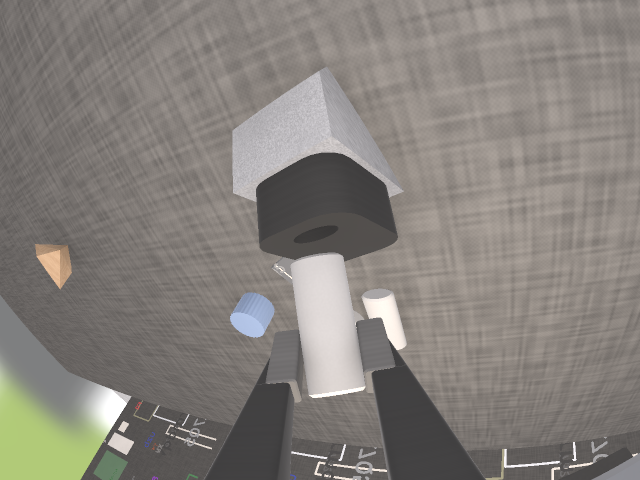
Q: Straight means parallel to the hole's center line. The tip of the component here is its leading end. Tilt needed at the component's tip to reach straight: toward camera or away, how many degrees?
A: Toward, 2°

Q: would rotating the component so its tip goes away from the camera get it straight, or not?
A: no

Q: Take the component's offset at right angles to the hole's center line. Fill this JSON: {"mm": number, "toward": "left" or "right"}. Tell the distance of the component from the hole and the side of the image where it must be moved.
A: {"mm": 0.8, "toward": "right"}

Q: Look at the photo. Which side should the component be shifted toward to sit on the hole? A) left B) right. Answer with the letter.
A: B

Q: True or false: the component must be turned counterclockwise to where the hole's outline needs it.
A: True

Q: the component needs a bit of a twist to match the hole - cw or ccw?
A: ccw
